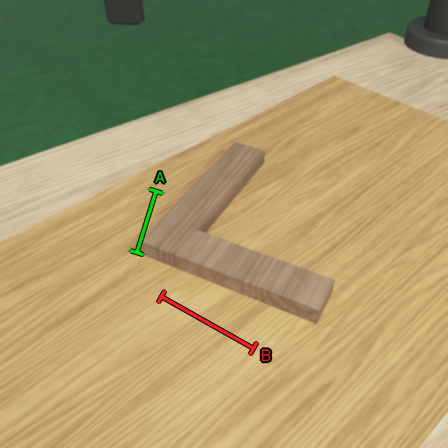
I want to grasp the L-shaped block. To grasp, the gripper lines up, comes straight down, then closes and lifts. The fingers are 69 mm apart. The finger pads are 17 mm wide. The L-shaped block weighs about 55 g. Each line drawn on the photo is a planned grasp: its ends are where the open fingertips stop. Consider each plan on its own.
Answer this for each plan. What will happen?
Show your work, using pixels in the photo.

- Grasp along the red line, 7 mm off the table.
Open fingertips: [161, 296] and [253, 348]
Way in: clear.
Between the pads: nothing. They close 23 mm to the side of it.
Answer: The fingers miss it, and close on air.

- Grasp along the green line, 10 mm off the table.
Open fingertips: [136, 252] and [156, 191]
Way in: clear.
The fingers overlap it by 3 mm from their tips.
They meet a corner or a slope.
That's too steep for friction to hold.
Answer: It slips out as the fingers close.
